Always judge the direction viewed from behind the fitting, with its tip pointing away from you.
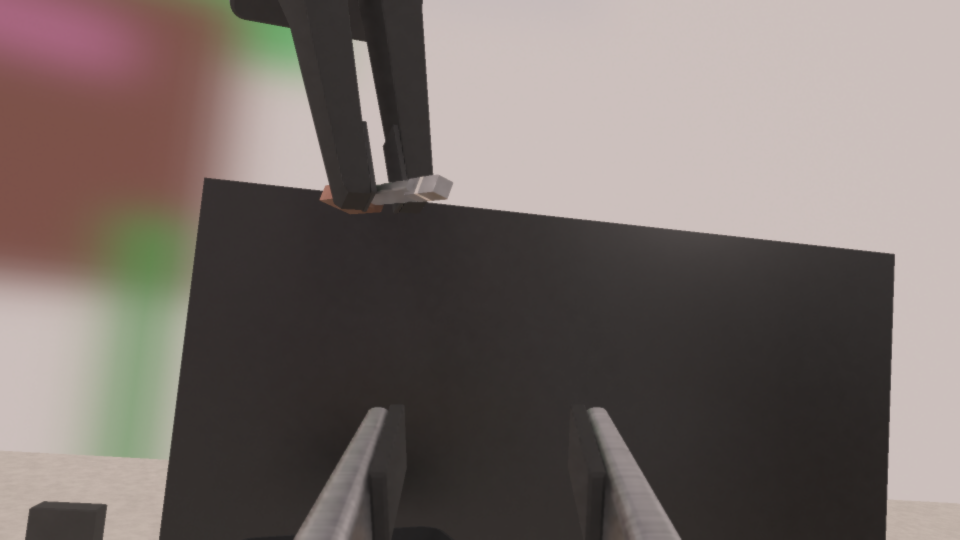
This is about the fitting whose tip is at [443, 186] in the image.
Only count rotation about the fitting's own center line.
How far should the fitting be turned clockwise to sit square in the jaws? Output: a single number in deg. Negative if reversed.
20
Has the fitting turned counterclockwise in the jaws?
Yes
